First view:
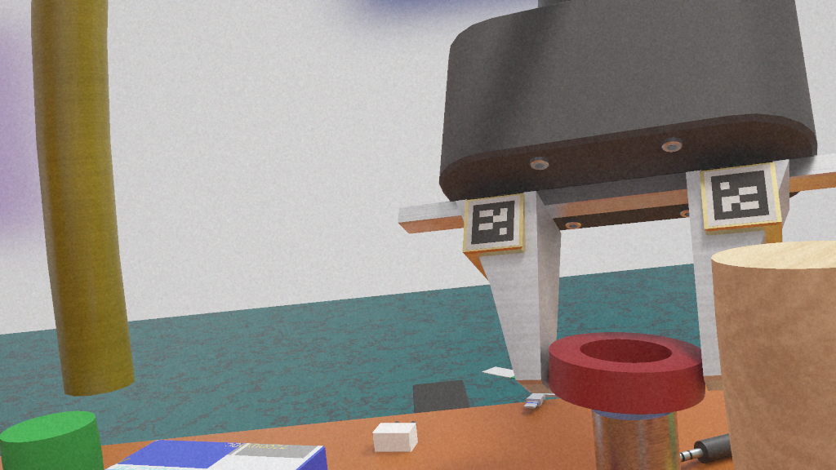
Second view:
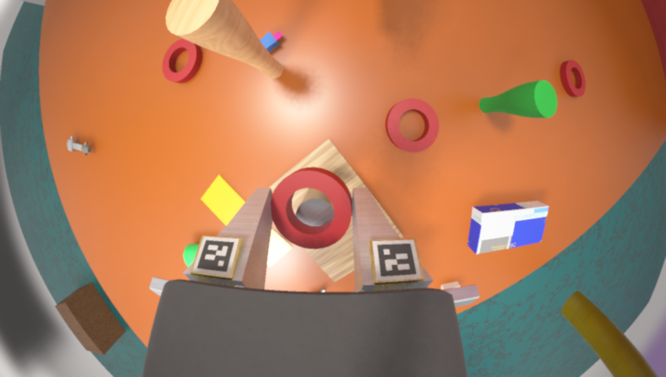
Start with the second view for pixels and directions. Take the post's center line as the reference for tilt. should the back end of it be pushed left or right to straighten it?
right

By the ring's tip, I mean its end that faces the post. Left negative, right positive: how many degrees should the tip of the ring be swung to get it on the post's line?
-4°

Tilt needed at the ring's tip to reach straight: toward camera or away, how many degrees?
Away, 2°

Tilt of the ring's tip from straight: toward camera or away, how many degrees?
Toward, 2°

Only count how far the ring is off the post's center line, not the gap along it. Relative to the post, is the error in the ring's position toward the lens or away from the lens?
Toward the lens

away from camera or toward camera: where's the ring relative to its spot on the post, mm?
toward camera, 9.3 mm

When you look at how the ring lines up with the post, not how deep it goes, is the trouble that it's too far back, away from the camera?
No
